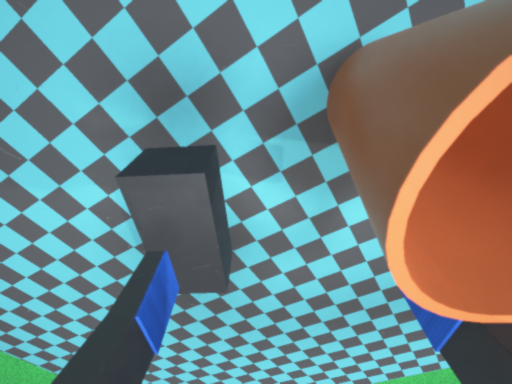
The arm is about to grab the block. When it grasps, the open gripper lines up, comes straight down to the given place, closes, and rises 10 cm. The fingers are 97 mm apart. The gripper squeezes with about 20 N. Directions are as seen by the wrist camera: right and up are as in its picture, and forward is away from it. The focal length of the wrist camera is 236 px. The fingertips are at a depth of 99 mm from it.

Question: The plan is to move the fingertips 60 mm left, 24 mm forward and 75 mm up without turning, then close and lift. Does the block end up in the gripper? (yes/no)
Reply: no

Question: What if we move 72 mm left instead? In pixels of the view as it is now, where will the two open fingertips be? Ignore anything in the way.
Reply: [5, 270] and [231, 266]

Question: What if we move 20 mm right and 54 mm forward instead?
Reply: [232, 243] and [382, 239]

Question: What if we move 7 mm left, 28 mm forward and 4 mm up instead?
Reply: [178, 245] and [358, 242]

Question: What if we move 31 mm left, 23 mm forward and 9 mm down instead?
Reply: [129, 272] and [315, 269]

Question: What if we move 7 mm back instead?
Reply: [167, 276] and [416, 272]

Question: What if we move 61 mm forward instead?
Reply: [204, 240] and [347, 237]
